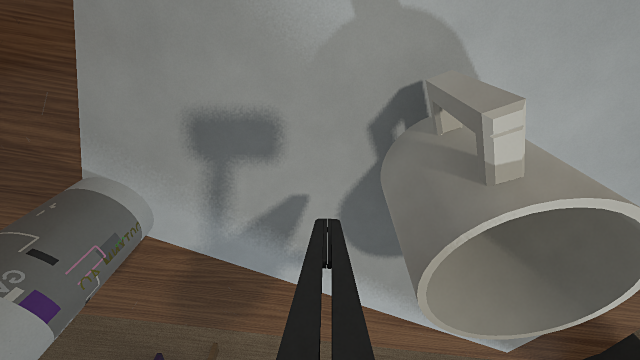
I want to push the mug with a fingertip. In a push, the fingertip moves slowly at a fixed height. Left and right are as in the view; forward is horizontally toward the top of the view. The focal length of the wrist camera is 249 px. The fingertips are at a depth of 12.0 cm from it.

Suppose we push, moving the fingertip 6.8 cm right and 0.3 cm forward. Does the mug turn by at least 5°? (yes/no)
no

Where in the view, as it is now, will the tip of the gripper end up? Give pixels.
(472, 220)

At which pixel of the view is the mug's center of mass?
(466, 196)

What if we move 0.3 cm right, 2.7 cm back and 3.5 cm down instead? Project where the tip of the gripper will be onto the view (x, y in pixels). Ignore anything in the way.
(331, 217)

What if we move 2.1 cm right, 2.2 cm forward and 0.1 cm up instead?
(376, 186)

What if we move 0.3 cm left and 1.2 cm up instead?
(320, 240)

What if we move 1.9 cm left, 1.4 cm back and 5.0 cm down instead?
(299, 187)

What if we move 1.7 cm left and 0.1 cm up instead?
(291, 223)

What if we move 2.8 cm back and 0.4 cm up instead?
(326, 267)
